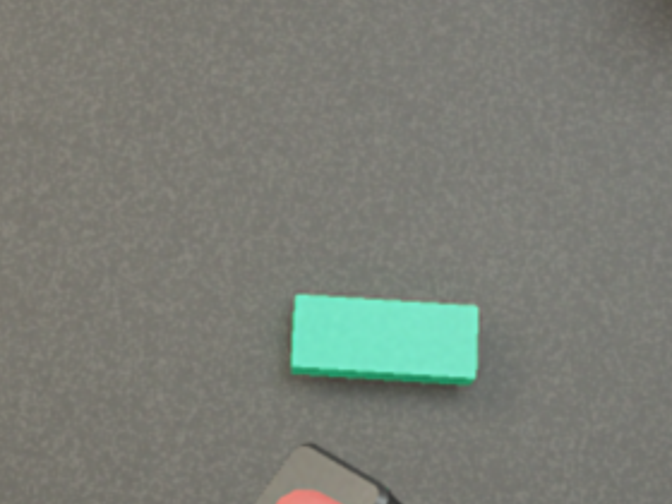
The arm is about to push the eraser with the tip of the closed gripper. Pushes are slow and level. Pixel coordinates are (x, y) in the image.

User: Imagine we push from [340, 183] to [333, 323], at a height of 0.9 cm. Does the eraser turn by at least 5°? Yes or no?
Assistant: Yes
